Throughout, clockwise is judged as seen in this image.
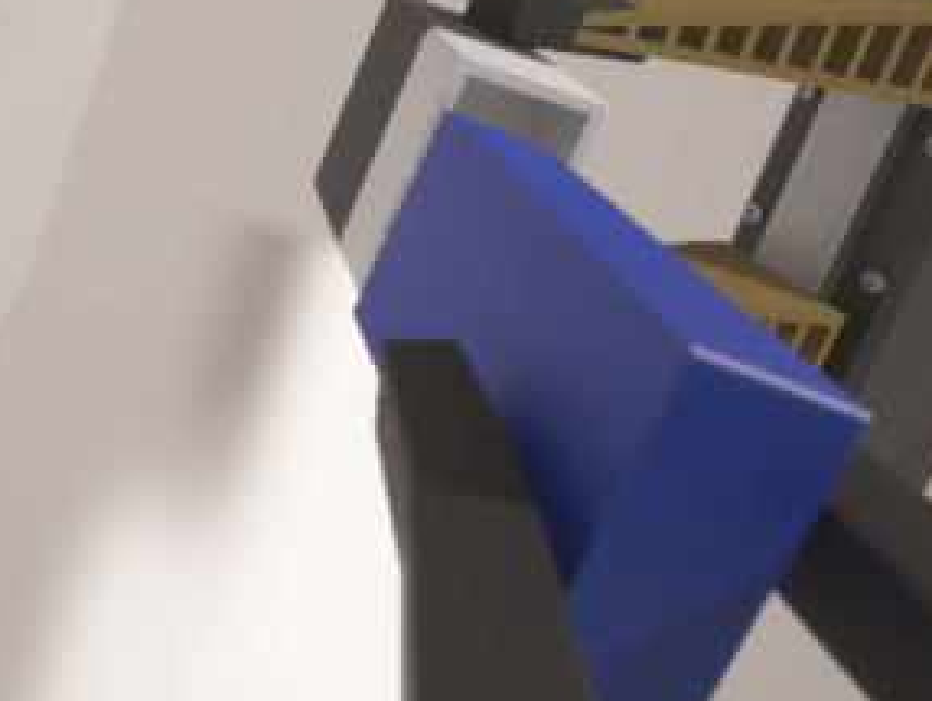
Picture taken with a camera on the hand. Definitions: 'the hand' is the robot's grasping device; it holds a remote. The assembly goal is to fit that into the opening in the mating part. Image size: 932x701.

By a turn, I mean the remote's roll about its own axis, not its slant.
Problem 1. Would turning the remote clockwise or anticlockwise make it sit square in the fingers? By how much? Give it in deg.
21° anticlockwise
